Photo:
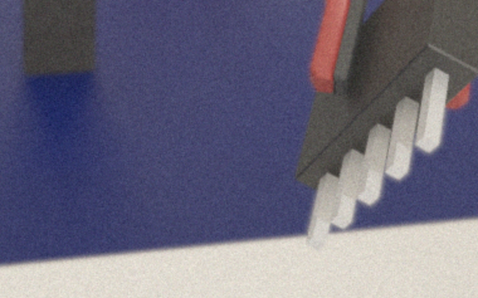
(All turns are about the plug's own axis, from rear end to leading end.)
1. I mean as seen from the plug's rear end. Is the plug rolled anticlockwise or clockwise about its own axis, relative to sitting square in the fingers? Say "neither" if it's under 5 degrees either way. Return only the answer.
anticlockwise
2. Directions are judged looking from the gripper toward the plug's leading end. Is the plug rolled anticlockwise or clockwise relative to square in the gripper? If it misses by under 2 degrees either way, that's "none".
anticlockwise
